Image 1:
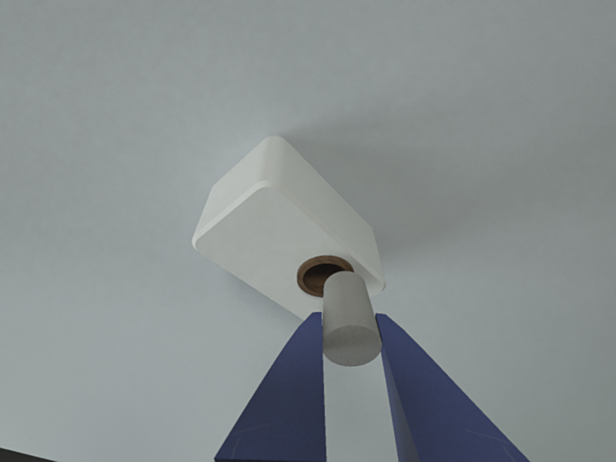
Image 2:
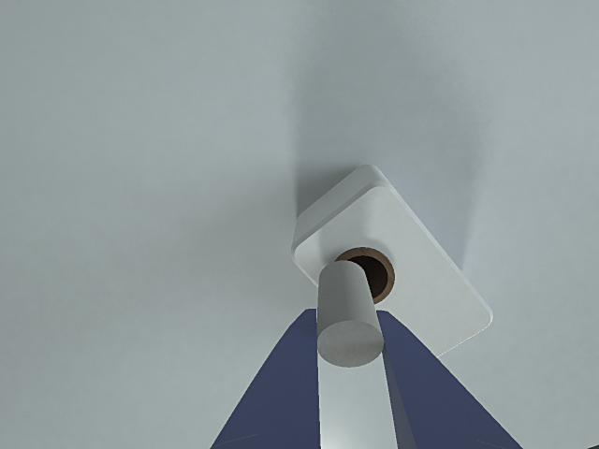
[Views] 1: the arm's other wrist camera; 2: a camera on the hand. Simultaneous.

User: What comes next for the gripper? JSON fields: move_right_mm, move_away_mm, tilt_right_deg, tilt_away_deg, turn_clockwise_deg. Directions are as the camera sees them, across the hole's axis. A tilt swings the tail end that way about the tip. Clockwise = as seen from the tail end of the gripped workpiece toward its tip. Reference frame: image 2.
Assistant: {"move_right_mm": 8.8, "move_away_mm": 3.5, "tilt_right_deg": 0, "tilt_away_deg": -11, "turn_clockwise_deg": 0}
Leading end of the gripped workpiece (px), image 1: [344, 288]
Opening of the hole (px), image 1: [325, 279]
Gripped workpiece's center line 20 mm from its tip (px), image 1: [348, 316]
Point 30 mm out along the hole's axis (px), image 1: [329, 331]
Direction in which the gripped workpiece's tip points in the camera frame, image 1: [0.03, -0.50, 0.86]
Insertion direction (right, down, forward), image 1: [-0.01, -0.66, 0.75]
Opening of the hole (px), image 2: [362, 278]
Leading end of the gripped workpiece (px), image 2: [342, 279]
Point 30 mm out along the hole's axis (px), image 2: [370, 316]
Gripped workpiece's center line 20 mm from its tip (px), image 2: [346, 311]
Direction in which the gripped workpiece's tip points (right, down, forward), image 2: [0.03, -0.50, 0.86]
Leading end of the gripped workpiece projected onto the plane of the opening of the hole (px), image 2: [341, 274]
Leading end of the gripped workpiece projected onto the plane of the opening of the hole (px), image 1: [343, 281]
